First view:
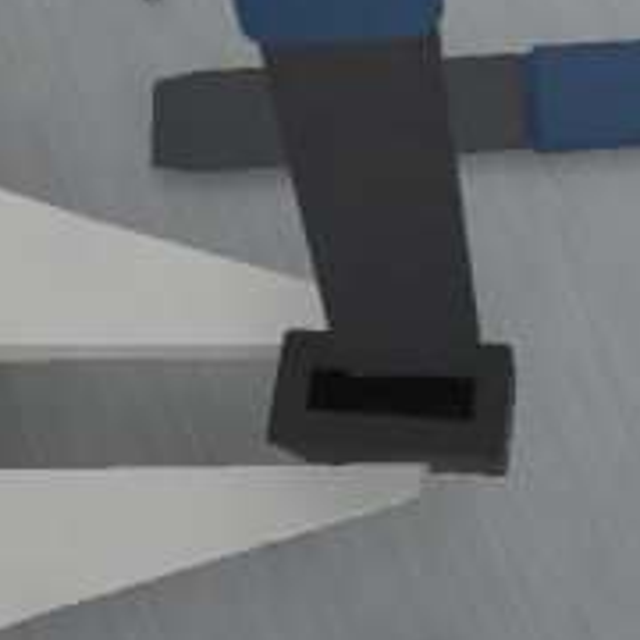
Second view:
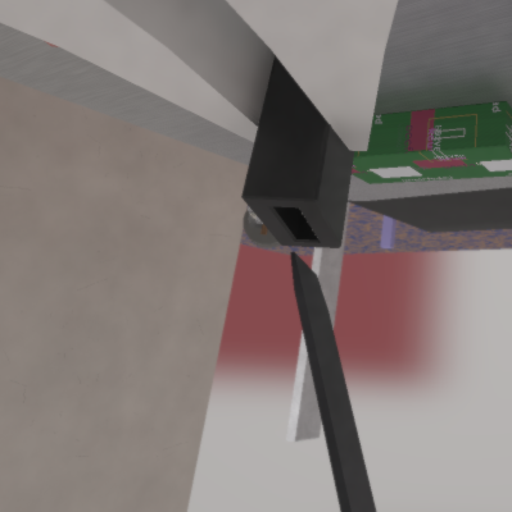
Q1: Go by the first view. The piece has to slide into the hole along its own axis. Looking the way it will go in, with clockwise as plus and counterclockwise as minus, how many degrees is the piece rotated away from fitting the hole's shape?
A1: -6°

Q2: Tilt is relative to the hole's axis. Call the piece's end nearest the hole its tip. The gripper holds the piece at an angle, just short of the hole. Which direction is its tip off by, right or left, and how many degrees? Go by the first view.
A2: Right, 4 degrees

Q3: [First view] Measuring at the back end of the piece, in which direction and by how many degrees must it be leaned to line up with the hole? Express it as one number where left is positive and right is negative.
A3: -4°

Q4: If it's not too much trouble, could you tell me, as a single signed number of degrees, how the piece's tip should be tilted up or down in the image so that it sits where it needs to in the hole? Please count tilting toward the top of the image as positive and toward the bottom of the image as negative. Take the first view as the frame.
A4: +22°

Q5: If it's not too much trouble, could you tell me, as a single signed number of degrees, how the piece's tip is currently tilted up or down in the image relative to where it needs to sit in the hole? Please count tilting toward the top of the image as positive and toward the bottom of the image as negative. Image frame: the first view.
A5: -22°

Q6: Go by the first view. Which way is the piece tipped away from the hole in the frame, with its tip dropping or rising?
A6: dropping

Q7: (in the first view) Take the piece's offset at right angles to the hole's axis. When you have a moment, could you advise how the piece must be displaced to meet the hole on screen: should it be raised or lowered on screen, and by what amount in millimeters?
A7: Lowered, 2 mm

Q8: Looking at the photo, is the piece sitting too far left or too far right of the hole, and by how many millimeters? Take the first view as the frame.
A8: Too far right, 3 mm
